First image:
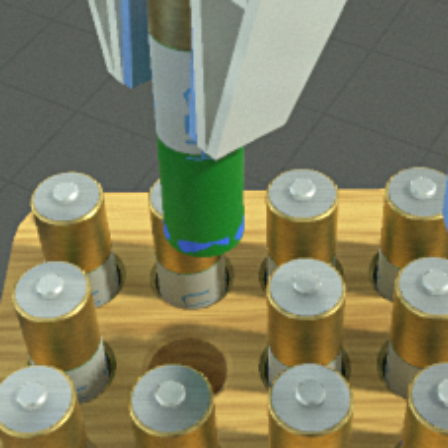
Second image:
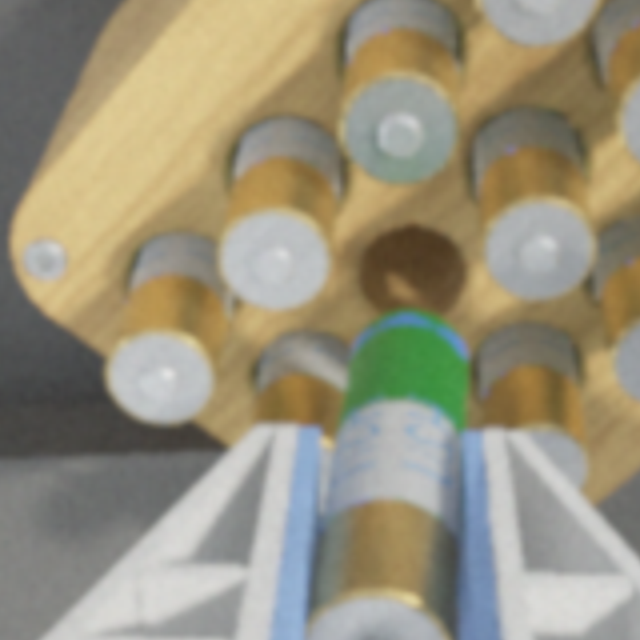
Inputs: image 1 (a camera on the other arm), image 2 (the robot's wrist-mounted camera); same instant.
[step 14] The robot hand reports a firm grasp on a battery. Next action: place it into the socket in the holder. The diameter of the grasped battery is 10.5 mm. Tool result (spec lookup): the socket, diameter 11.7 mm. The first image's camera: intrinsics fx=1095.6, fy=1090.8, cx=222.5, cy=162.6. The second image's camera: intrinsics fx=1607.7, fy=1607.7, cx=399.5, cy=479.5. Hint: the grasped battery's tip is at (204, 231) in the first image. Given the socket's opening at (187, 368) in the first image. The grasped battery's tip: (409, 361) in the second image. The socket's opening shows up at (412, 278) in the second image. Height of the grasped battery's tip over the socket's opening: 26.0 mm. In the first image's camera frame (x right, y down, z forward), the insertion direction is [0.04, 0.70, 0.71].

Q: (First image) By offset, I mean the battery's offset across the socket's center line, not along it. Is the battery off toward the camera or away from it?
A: away

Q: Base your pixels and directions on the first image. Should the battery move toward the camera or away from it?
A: toward
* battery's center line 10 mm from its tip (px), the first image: (201, 173)
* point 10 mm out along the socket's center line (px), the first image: (182, 327)
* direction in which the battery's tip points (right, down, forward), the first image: [0.02, 0.76, 0.65]
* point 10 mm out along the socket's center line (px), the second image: (412, 325)
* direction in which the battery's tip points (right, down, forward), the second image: [0.06, -0.51, 0.86]
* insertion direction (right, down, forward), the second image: [0.01, -0.57, 0.82]
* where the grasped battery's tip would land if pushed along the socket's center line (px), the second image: (410, 232)
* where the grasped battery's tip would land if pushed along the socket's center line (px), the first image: (213, 346)
